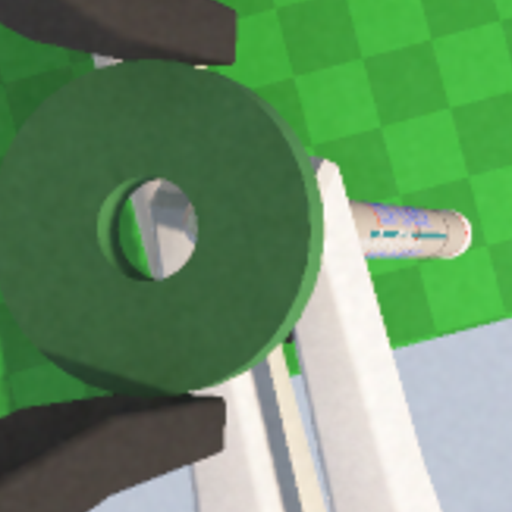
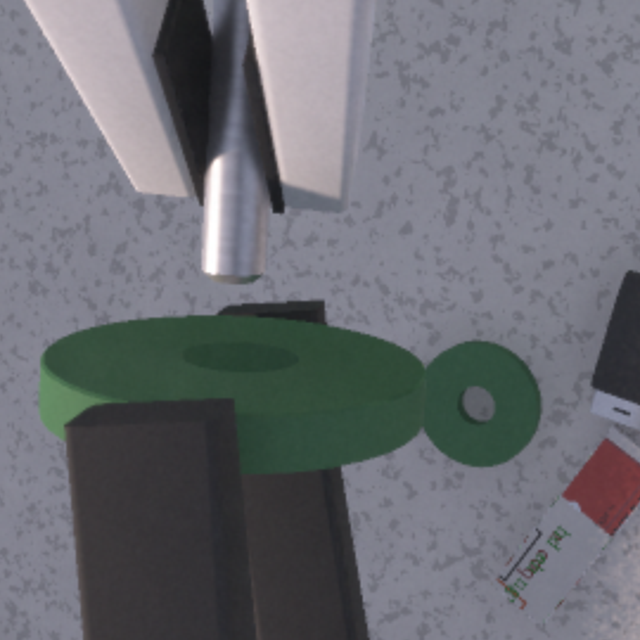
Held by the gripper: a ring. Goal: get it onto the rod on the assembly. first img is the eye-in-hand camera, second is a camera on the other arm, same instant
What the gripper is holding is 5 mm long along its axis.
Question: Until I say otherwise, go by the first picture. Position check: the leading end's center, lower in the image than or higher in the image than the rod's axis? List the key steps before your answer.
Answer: Leading end at x=166, y=229, rod at x=204, y=222
Gap along the axis ≈ 7.8 mm
Pushed straight on, it lands at x=193, y=230
Its miss has a component of 8.5 px down in the image
Scale that way ≈ 7.99 px/mm
Offset = 8.5 / 7.99 = 1.1 mm
Answer: Lower

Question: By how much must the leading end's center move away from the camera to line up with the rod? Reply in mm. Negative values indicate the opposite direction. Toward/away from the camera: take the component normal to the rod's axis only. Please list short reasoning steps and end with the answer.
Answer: The first picture: leading end at x=166, y=229, rod at x=204, y=222
The second picture: leading end at x=240, y=356, rod at x=233, y=280
Let g be the gap along the axis, d the offset away from the first picture's camera, and s the offset downward in the first picture
s ≈ 1.1 mm
In the first picture it looks 4.3 mm out along the axis: 0.38 g + 0.92 d - 0.01 s = 4.3
In the second picture it looks 8.0 mm out along the axis: 0.98 g + 0.04 d + 0.18 s = 8.0
Solving: g = 7.9 mm, d = 1.4 mm
Answer: -1.4
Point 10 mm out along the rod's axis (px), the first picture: x=170, y=220
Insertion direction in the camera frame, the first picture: [0.16, -0.02, 0.99]
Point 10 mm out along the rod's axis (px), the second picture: x=228, y=372
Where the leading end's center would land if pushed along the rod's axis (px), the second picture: x=244, y=283
